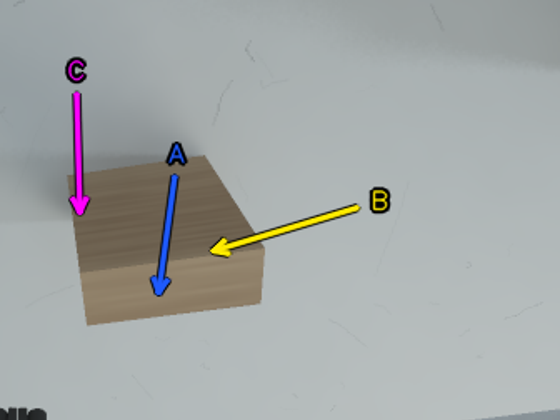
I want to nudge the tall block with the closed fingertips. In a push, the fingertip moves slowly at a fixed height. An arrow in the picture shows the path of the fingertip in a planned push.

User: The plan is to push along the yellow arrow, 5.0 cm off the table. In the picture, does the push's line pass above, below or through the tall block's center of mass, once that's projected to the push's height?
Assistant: Below it

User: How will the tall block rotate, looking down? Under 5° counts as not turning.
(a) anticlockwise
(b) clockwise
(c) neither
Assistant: b
